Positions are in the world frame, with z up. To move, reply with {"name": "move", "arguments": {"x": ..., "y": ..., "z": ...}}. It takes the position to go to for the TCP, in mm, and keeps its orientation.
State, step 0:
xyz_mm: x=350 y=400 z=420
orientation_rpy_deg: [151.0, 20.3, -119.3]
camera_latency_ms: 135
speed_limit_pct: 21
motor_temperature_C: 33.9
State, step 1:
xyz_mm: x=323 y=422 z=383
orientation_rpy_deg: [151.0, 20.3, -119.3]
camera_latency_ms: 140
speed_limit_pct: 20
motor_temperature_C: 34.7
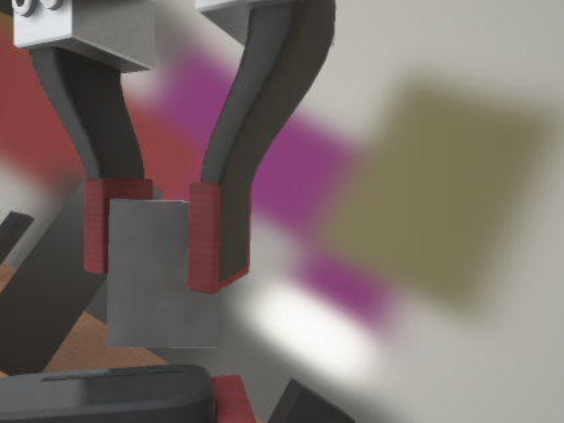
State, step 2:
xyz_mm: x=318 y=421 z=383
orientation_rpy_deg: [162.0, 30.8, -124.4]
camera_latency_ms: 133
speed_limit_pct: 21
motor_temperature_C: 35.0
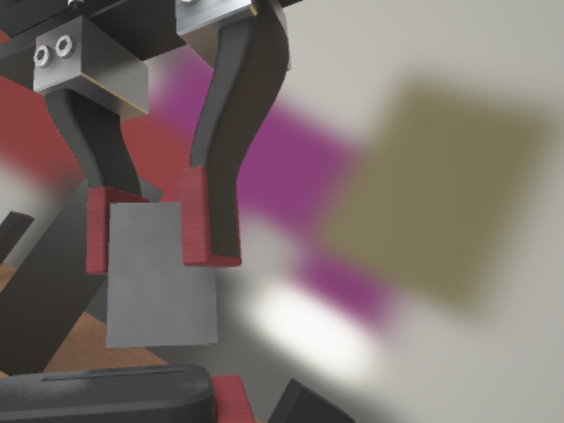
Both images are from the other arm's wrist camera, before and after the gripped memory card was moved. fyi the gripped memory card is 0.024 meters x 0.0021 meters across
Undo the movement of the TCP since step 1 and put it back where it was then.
{"name": "move", "arguments": {"x": 323, "y": 422, "z": 383}}
